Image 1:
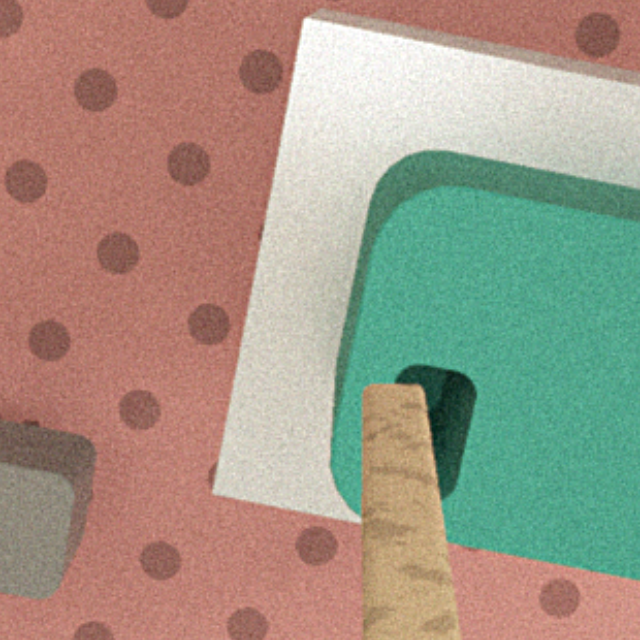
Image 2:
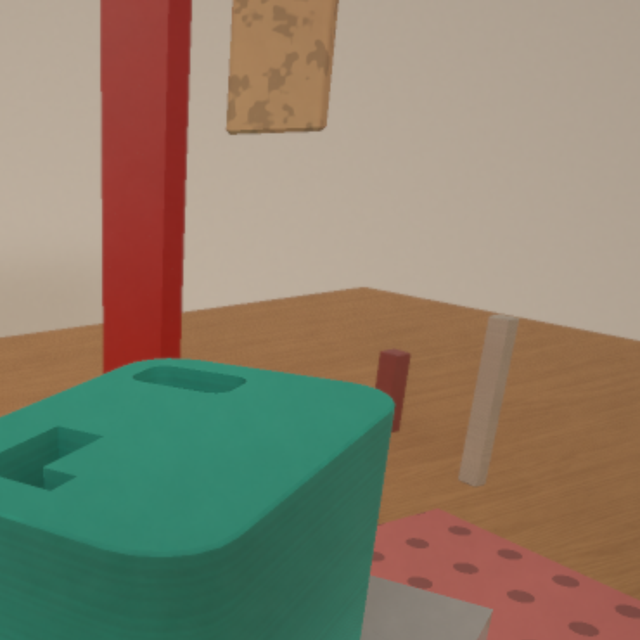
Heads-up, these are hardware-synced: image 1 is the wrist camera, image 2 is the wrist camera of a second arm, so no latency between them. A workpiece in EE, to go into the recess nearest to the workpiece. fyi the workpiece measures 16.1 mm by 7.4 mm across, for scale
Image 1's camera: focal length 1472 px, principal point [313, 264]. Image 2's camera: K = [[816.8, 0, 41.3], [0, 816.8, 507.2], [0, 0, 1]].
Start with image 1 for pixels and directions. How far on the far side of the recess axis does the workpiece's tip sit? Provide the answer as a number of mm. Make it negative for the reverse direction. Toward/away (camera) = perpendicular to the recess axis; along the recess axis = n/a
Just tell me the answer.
-13
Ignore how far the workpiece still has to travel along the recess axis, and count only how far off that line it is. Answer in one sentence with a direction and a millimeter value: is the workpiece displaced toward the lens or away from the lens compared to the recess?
It is displaced 13 mm toward the lens.
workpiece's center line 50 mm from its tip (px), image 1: [404, 620]
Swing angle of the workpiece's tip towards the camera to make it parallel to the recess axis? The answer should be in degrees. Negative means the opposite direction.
0
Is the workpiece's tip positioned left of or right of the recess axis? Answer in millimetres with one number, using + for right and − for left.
-5
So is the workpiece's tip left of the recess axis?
yes
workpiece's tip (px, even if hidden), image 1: [392, 446]
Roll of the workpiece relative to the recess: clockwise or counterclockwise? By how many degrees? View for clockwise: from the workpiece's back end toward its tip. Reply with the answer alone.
counterclockwise, 11 degrees
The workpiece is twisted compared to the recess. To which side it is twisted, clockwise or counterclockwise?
Counterclockwise
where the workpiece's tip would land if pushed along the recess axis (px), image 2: [257, 376]
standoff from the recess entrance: 43 mm
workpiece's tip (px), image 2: [275, 132]
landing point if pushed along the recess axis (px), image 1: [386, 357]
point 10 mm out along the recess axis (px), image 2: [190, 327]
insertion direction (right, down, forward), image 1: [0.03, -0.19, 0.98]
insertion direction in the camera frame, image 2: [0.04, 0.91, 0.42]
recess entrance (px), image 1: [425, 433]
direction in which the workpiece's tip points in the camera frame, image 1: [0.03, -0.19, 0.98]
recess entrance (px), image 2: [188, 378]
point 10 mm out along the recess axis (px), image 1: [428, 454]
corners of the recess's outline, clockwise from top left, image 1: [399, 359], [481, 375], [451, 507], [370, 491]
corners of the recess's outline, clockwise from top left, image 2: [125, 378], [158, 364], [253, 378], [222, 395]
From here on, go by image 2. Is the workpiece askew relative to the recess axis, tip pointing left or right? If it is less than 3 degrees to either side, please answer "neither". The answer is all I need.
neither
